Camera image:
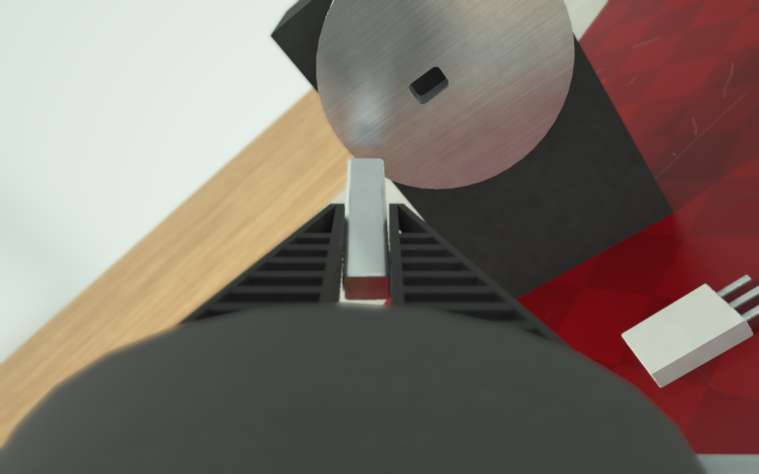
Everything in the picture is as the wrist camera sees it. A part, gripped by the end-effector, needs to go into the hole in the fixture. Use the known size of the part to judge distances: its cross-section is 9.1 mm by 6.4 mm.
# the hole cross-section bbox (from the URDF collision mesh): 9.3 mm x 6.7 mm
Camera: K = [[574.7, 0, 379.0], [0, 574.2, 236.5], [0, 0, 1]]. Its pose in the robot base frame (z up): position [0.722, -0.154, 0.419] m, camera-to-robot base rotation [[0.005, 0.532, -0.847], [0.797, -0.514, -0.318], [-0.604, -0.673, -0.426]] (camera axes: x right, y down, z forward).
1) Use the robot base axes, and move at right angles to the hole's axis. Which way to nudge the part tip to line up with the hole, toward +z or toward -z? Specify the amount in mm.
5 mm +z
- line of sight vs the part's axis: 27°
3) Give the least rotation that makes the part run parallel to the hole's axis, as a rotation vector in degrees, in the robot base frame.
[0, -2, 0]
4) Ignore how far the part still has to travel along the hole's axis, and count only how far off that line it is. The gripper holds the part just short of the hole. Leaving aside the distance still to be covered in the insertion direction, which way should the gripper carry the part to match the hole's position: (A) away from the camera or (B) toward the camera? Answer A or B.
B
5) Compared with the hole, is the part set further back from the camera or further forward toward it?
Further back
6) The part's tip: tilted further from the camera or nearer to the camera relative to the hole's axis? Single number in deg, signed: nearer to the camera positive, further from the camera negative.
+1
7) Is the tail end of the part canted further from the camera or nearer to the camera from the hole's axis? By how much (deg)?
1° further
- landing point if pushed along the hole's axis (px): (366, 150)
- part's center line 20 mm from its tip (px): (366, 208)
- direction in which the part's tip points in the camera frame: [-0.02, -0.55, 0.83]
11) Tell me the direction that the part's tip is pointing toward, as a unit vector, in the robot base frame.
[-1.00, 0.00, 0.03]
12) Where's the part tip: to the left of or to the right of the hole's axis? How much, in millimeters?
18 mm left
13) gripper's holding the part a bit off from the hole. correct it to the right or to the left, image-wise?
to the right
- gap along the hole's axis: 12 mm
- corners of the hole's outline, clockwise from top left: (407, 86), (436, 64), (451, 85), (421, 106)
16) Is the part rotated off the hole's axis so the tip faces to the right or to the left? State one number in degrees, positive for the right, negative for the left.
-1
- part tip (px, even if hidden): (366, 169)
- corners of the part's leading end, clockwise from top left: (349, 159), (382, 159), (382, 178), (350, 178)
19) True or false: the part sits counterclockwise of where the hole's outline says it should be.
False.
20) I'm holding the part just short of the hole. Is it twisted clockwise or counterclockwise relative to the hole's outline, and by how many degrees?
Clockwise, 37 degrees.
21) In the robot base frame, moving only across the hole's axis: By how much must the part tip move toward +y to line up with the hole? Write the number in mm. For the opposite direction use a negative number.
+24
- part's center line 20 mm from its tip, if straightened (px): (364, 206)
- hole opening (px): (429, 85)
